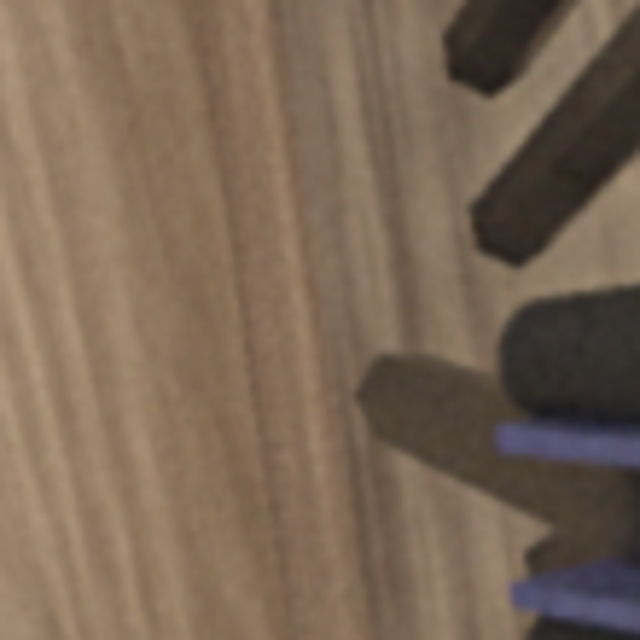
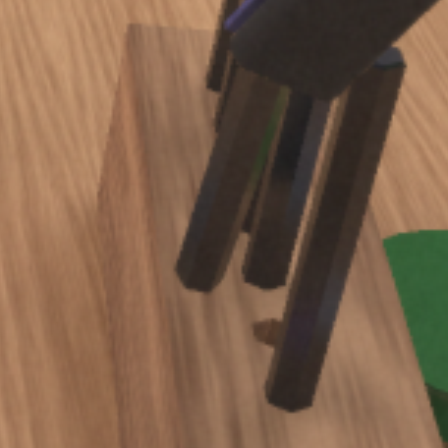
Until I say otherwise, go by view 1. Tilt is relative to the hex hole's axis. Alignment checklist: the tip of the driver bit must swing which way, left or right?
right
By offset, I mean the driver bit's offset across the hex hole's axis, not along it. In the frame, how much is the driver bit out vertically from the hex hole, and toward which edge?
2.3 mm, toward the bottom edge
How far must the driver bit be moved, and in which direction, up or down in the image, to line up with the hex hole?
2.3 mm up
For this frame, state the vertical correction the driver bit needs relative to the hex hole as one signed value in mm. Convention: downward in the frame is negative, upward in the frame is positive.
+2.3 mm
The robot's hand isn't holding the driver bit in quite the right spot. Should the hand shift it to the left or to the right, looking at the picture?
It should shift it to the right.
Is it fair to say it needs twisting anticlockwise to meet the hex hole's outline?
No
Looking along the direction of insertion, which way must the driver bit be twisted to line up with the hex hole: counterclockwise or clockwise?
clockwise
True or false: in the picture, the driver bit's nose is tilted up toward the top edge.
True
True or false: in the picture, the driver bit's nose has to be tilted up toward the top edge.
False
